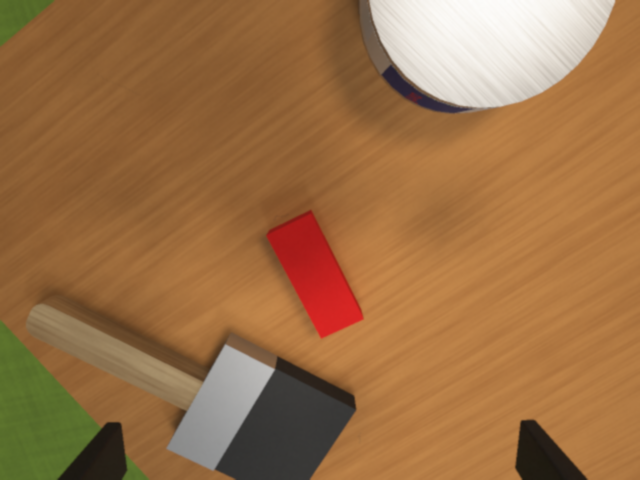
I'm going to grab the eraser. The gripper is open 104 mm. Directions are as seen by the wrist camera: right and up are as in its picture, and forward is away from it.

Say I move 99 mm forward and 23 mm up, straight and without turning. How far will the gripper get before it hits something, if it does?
About 98 mm
